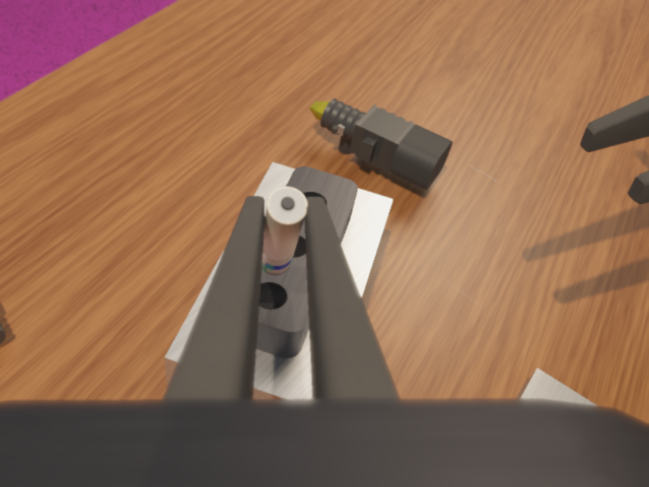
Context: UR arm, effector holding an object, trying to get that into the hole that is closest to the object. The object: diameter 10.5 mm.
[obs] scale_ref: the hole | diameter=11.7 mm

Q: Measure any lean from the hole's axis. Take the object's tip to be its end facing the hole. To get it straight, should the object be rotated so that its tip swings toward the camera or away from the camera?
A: Toward the camera
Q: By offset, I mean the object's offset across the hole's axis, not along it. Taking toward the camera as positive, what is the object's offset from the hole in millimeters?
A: -3 mm
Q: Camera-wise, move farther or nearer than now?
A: Nearer
